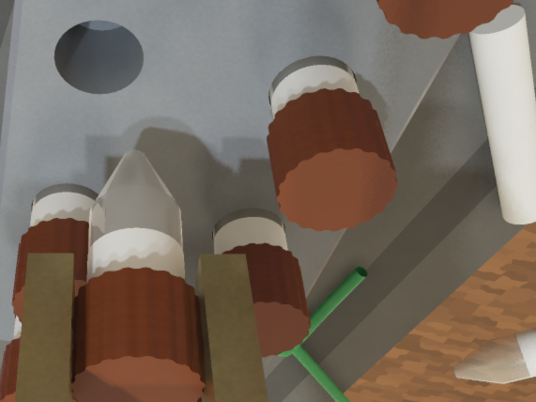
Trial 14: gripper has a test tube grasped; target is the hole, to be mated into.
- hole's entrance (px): (98, 58)
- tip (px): (134, 157)
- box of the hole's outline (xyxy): [54, 20, 143, 94]
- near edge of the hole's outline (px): (98, 20)
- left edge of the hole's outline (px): (54, 58)
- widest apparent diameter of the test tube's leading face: 21 px
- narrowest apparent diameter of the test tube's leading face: 15 px
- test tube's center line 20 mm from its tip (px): (135, 244)
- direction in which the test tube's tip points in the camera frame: [0.00, -0.77, 0.63]
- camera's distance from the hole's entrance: 15.0 cm
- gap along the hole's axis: 12.2 mm
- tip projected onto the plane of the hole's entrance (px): (134, 113)
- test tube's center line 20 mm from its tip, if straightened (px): (135, 240)
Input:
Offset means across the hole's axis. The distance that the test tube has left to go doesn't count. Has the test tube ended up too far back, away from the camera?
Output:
Yes
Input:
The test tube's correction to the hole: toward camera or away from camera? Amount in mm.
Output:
Toward camera, 12.7 mm.
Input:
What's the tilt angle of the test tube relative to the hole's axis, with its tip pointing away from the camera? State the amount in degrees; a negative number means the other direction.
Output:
-3
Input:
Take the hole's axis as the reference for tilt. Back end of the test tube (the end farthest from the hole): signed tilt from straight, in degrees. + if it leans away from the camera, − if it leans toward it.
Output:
3°
